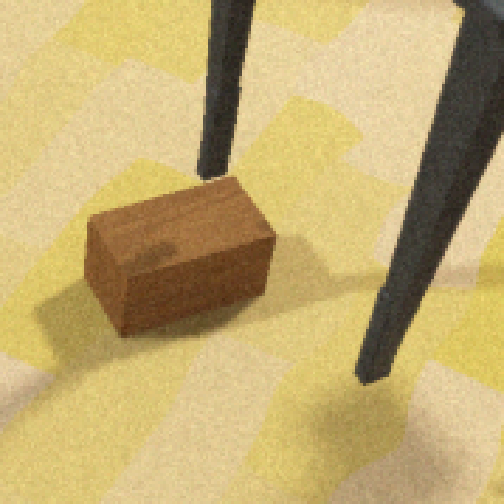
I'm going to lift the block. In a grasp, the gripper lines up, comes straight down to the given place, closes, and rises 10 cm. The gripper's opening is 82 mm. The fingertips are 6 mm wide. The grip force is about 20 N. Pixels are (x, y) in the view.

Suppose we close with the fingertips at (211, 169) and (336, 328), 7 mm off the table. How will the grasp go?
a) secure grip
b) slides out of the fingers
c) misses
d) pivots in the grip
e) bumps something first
c
